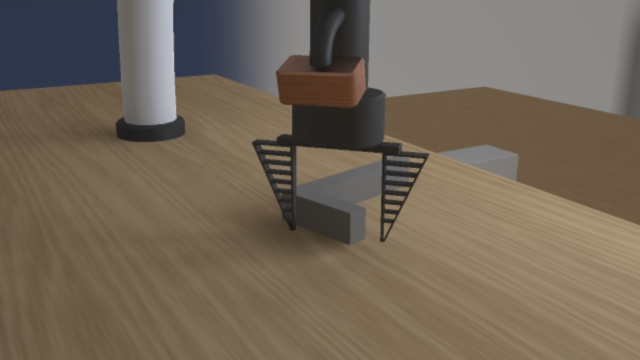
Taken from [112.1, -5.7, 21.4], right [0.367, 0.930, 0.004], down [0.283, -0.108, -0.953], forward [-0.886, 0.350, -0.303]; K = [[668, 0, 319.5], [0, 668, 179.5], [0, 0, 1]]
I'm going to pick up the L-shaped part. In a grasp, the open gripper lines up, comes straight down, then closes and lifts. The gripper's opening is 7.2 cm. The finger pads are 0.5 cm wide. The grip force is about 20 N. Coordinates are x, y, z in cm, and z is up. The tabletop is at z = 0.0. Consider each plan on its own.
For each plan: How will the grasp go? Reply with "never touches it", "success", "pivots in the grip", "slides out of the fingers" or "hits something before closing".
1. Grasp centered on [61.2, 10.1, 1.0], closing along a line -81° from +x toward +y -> hits something before closing
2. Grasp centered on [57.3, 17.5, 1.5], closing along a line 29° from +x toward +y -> success
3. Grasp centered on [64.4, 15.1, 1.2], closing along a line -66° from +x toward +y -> success
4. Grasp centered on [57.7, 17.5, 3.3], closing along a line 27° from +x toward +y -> never touches it
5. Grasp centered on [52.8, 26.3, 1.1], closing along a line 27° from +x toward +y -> success
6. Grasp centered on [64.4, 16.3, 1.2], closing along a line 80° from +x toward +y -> pivots in the grip
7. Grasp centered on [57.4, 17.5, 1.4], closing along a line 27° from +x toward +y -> success
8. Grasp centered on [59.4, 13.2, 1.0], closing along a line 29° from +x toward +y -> hits something before closing
